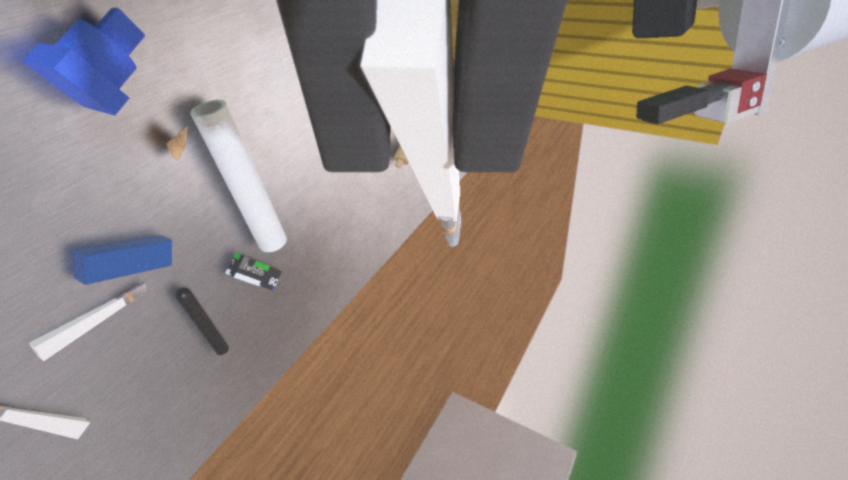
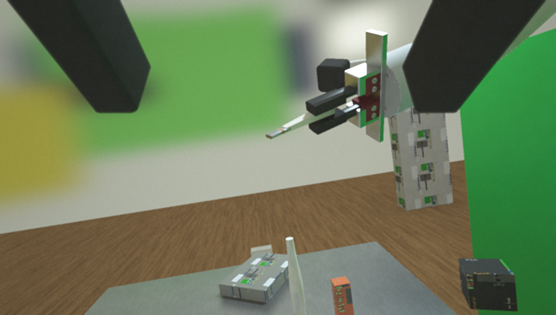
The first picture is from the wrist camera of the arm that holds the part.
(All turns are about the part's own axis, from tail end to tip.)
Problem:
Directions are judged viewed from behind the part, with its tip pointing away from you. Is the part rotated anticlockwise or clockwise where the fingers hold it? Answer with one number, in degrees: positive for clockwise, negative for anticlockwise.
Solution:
+8
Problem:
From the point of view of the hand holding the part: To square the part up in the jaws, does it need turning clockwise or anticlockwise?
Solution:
anticlockwise
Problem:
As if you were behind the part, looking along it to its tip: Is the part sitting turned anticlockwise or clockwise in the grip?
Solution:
clockwise
